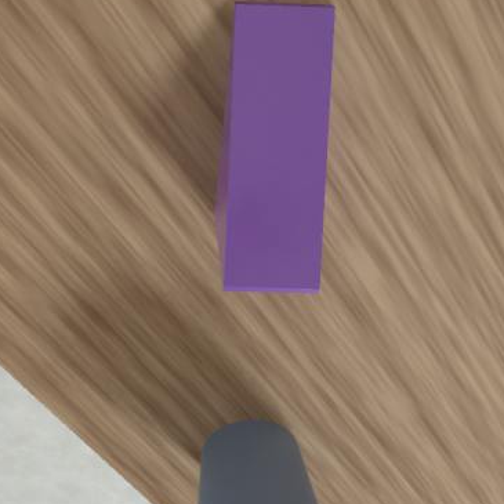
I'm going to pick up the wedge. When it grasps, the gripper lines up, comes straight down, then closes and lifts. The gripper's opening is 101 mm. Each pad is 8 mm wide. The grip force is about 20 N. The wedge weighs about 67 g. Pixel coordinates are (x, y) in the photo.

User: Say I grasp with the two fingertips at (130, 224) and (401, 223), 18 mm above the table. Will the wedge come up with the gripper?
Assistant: Yes
